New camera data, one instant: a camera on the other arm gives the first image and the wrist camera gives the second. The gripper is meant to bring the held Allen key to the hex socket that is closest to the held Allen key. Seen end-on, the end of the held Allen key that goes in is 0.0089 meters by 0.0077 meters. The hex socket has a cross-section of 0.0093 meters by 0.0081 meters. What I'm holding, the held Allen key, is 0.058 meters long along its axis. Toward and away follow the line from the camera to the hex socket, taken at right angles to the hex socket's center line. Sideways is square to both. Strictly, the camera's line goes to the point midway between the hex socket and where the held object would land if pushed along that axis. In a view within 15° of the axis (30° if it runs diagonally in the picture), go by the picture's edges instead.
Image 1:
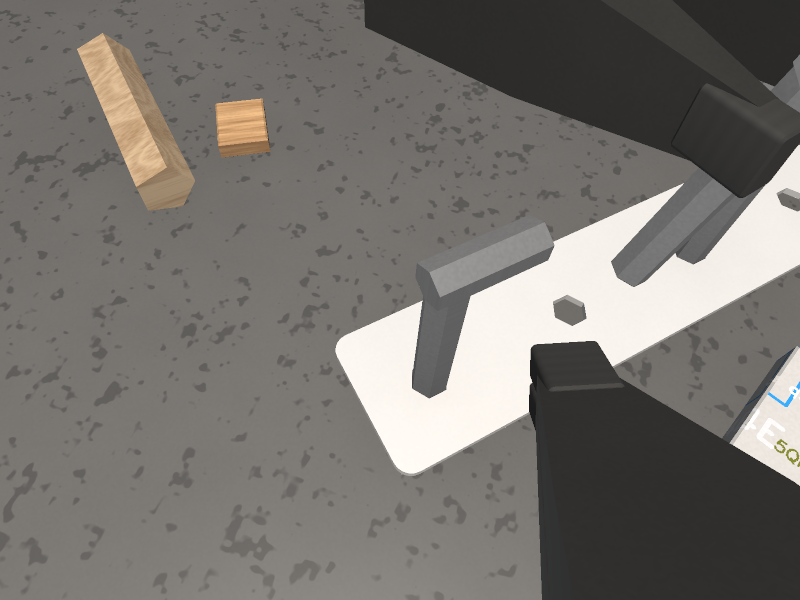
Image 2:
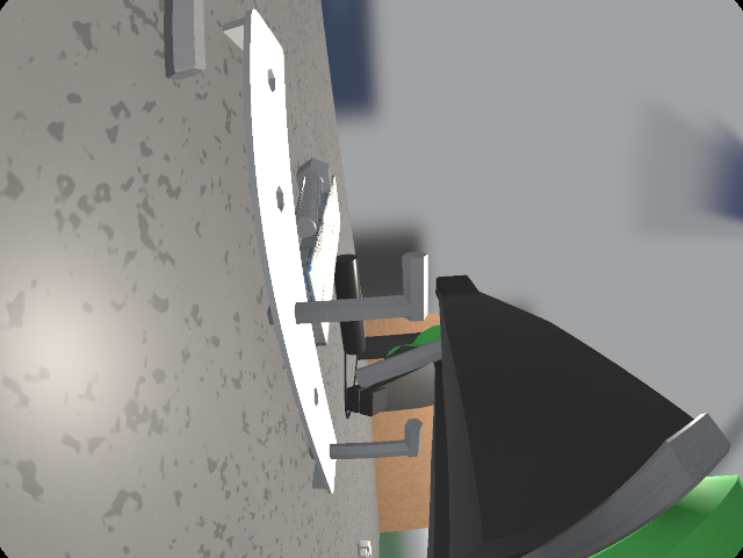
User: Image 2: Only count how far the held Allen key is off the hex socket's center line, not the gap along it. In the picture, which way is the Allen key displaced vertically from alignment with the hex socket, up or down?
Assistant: Up

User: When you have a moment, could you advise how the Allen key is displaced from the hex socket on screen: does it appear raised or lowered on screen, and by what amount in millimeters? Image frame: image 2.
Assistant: Raised, 7 mm

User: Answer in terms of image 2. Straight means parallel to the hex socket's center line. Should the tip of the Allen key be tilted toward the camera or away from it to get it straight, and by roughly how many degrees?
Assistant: Toward the camera, 9°

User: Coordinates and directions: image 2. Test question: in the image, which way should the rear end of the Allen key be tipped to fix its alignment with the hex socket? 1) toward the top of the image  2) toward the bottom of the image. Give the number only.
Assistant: 2

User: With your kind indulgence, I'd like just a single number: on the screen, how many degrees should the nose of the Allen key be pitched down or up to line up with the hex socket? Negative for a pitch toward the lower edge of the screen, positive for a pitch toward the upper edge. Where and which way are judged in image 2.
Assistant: +14°

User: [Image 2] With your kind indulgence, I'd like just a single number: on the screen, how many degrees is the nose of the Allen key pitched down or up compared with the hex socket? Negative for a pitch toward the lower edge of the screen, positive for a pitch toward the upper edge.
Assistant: -14°
